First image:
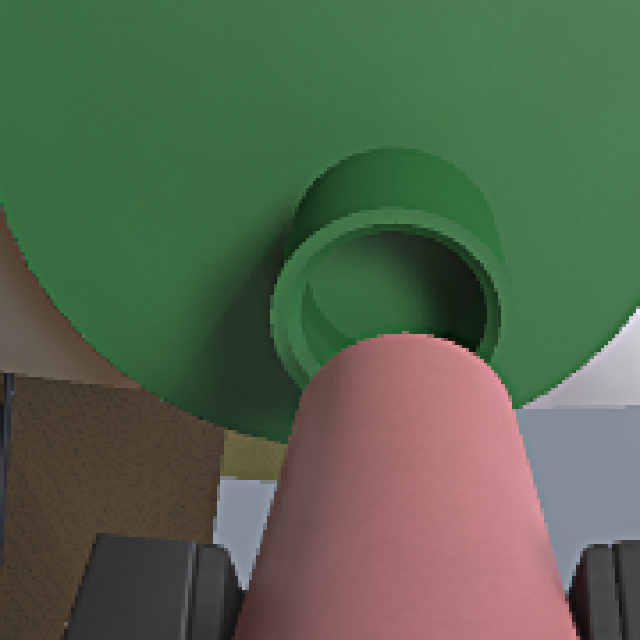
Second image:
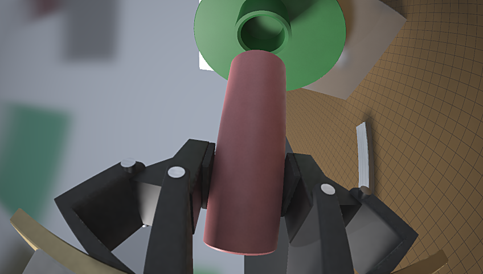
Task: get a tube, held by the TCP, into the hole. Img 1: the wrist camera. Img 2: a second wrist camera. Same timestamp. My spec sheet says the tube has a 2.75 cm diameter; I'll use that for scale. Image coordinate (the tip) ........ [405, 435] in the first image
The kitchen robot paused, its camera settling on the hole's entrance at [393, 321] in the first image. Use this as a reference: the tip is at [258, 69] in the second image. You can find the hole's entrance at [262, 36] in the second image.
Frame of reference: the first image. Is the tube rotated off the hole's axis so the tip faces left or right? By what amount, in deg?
right, 0.4°
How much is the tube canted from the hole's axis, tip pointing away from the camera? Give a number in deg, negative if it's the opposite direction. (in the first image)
8.5
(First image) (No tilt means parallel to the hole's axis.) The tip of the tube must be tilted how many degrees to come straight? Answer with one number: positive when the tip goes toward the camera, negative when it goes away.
+8.5°
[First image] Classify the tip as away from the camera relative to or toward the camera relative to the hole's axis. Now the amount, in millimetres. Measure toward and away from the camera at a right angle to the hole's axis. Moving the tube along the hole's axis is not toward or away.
away, 1 mm
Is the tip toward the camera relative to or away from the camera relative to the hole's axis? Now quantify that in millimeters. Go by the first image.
away, 1 mm
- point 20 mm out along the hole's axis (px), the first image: [393, 378]
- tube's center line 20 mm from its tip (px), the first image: [405, 497]
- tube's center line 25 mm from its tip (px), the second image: [254, 113]
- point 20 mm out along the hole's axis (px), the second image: [261, 54]
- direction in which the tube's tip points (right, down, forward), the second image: [0.11, -0.93, 0.34]
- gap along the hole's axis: 35 mm
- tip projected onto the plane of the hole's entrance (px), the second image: [260, 35]
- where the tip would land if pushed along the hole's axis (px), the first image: [403, 326]
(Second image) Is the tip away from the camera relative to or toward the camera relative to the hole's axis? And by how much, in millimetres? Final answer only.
toward, 1 mm
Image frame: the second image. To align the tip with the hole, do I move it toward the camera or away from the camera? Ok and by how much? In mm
away, 1 mm
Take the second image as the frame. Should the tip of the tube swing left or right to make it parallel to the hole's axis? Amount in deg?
left, 0.5°
